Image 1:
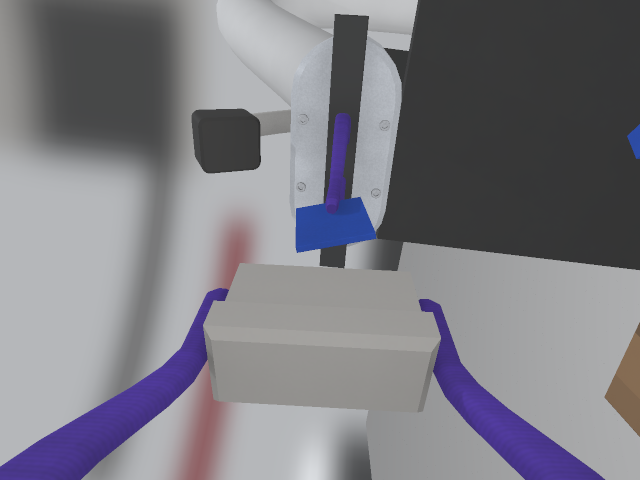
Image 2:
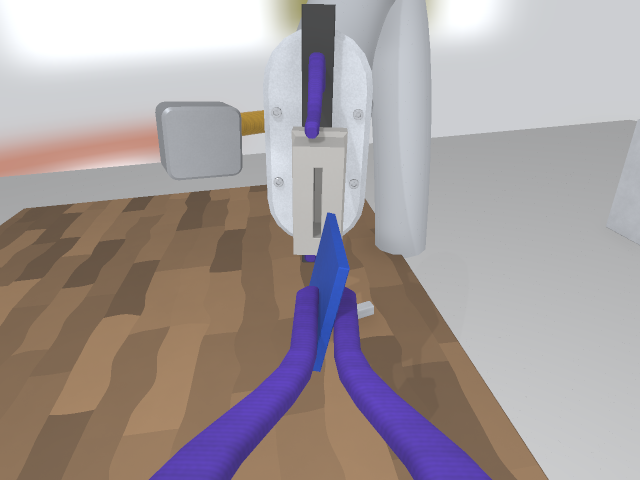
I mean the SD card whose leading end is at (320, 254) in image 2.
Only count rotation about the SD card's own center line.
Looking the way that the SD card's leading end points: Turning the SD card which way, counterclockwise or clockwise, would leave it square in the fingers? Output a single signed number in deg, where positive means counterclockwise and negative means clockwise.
12.6

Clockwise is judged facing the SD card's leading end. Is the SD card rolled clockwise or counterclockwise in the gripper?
Counterclockwise
